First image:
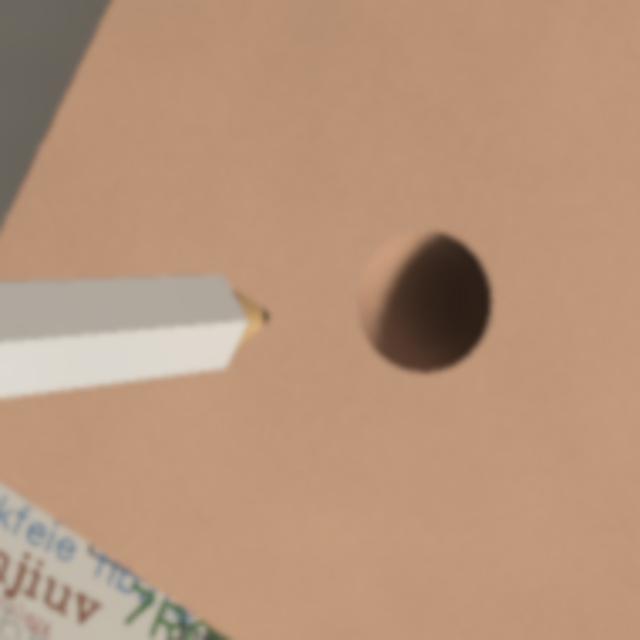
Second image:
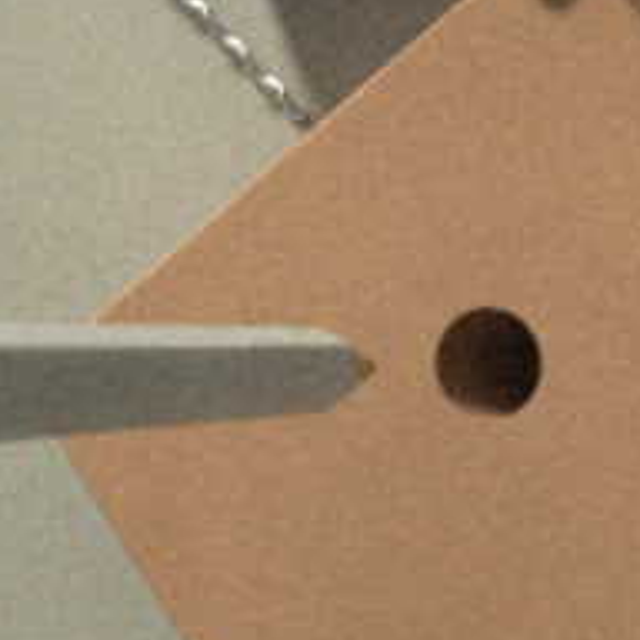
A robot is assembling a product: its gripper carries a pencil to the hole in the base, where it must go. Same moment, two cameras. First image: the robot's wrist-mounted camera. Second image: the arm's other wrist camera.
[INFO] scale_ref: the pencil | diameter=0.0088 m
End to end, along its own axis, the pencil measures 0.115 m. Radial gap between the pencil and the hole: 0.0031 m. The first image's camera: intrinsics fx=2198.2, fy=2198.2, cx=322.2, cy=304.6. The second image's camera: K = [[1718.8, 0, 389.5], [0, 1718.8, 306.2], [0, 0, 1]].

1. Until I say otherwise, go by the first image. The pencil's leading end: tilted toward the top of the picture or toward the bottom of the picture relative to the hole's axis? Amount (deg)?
Up, 1 deg
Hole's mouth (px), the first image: (424, 301)
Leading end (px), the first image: (265, 315)
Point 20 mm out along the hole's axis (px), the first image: (353, 302)
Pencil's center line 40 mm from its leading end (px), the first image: (38, 334)
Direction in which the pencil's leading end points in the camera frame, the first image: [0.38, -0.03, 0.93]
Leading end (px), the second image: (372, 368)
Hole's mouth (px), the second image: (487, 363)
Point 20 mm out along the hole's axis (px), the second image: (434, 369)
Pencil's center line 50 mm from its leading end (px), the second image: (143, 376)
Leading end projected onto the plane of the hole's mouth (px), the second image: (491, 356)
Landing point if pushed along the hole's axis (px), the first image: (422, 312)
